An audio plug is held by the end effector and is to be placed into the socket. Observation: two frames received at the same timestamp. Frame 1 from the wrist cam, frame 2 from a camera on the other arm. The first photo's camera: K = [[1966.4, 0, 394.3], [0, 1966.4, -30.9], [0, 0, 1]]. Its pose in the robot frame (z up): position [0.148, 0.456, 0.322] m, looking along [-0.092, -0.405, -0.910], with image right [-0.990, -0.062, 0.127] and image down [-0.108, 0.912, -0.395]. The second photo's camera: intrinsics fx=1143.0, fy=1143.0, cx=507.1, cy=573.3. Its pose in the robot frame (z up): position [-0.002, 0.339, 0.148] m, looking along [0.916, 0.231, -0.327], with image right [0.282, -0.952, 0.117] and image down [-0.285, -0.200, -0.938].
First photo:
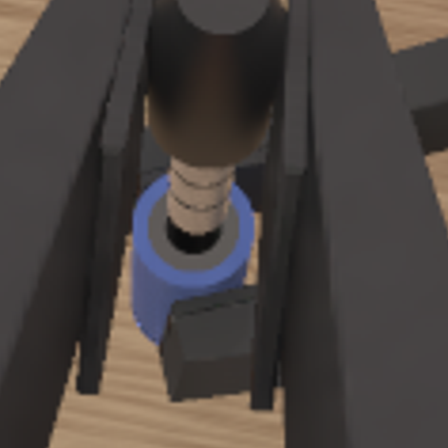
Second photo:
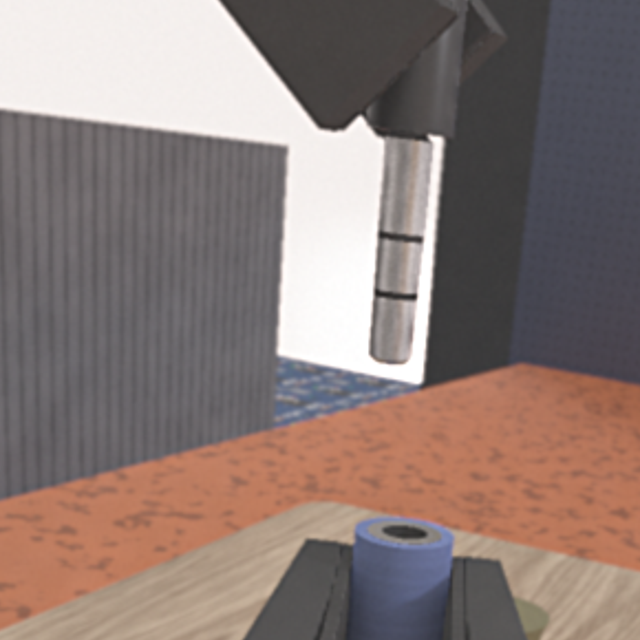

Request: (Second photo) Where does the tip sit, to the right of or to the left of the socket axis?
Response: Left
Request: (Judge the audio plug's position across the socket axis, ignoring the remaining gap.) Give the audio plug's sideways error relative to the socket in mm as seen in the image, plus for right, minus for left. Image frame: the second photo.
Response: -4.4 mm
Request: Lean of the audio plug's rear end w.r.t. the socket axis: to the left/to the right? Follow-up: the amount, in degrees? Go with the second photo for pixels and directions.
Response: 0°
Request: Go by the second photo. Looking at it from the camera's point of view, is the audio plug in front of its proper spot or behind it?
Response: behind
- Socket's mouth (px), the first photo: x=193, y=227
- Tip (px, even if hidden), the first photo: x=197, y=206
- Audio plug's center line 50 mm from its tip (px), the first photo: x=218, y=28
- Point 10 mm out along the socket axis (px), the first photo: x=196, y=202
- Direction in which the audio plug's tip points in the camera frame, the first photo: [-0.13, 0.40, 0.91]
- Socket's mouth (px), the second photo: x=404, y=532
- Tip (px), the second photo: x=389, y=363
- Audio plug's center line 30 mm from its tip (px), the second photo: x=410, y=132
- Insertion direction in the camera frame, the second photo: [-0.12, 0.94, 0.33]
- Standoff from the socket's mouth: 23.7 mm
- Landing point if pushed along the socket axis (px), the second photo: x=374, y=526
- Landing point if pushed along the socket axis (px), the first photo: x=190, y=266
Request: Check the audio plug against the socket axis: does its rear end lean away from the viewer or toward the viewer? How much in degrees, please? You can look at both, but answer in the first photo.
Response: 0°
